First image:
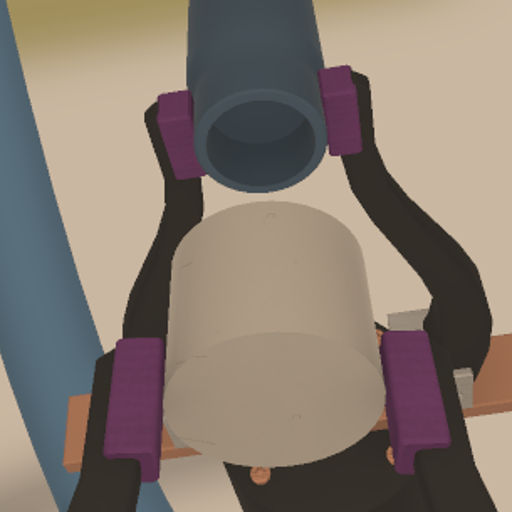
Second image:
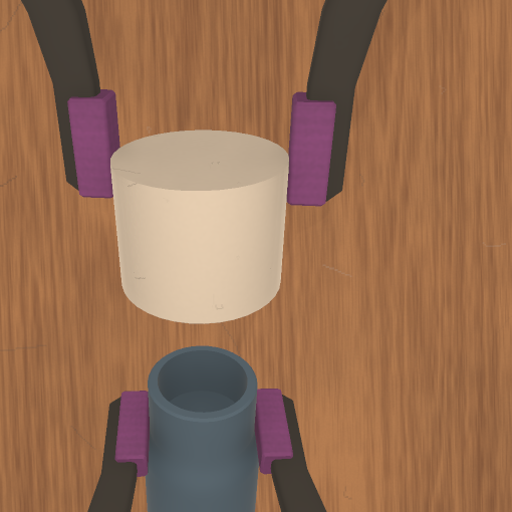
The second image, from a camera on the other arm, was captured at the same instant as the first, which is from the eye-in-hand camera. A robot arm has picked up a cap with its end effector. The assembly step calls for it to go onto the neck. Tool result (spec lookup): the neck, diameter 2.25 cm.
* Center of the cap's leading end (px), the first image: (268, 270)
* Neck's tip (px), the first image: (260, 144)
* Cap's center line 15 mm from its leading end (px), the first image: (272, 355)
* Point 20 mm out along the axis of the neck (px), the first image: (267, 229)
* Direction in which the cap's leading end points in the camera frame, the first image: [-0.04, -0.59, 0.81]
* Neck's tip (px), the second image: (202, 379)
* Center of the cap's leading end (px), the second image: (201, 277)
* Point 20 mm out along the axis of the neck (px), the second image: (203, 297)
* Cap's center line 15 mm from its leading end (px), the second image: (200, 200)
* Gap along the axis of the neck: 26 mm
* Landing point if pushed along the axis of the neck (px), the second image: (200, 387)
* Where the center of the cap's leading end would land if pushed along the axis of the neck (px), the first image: (259, 156)

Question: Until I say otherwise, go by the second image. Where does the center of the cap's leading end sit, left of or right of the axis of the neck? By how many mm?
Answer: 0 mm

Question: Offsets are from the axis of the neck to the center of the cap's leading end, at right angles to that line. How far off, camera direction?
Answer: 2 mm too close to the camera.

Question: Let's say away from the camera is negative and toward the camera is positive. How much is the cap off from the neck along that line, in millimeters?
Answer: +2 mm

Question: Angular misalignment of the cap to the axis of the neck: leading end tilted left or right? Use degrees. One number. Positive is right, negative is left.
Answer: 1.0

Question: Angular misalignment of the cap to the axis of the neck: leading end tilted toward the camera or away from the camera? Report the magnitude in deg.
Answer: 0.5° away
